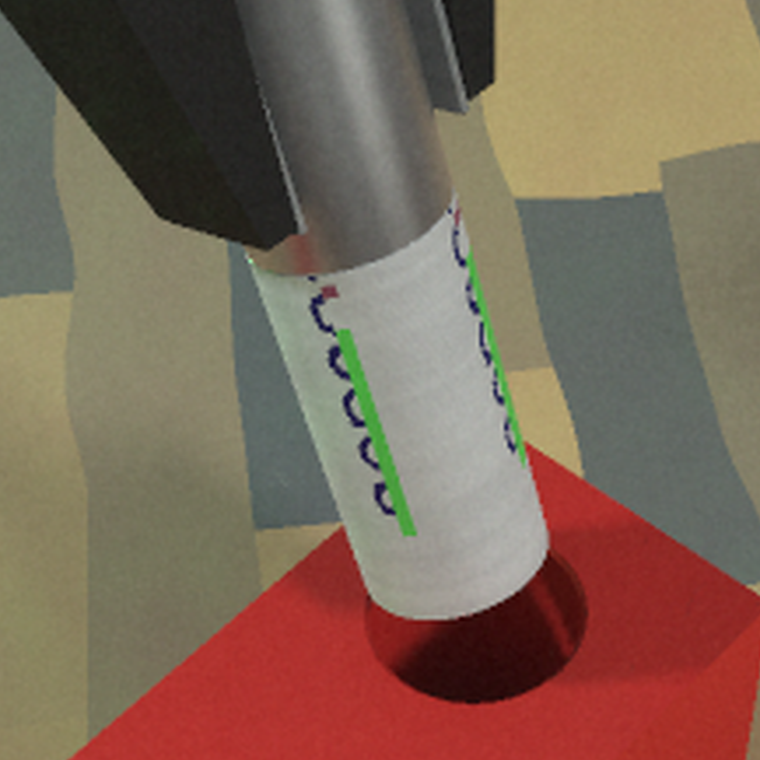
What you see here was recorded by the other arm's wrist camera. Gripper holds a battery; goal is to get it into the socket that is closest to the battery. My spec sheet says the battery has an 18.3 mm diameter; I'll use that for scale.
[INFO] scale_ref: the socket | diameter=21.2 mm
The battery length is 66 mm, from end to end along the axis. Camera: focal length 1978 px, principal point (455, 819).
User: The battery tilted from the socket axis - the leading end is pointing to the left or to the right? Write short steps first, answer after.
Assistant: Leading end at (456, 559)
50 mm back along its center line: (304, 73)
If it were straight, that would be at (434, 143)
The difference has a component of 131.0 px to the left
At about 12.96 px/mm, that's 131.0 / 12.96 = 10.1 mm
Its tail end leans asin(10.1 / 50) = 12° that way, so its leading end points to the right
Answer: Right

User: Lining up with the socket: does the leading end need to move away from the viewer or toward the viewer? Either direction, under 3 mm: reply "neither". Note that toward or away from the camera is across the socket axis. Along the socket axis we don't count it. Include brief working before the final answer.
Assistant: Leading end at (456, 559), socket at (475, 612)
Gap along the axis ≈ 6.7 mm
Pushed straight in, it lands at (459, 602)
Its miss has a component of 10.7 px away from the viewer
Scale that way ≈ 8.07 px/mm
Offset = 10.7 / 8.07 = 1.3 mm
Answer: neither

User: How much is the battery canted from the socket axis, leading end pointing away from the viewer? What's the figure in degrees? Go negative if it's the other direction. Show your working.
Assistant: If it were straight, the battery would be seen about 38° from end-on
It's seen about 53° from end-on
Its tail end leans 53 - 38 = 15° away from the viewer, so its leading end points toward the viewer
Answer: -15

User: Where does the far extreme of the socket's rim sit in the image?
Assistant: (471, 529)

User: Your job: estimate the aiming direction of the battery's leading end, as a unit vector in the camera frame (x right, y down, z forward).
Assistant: [0.24, 0.68, 0.69]
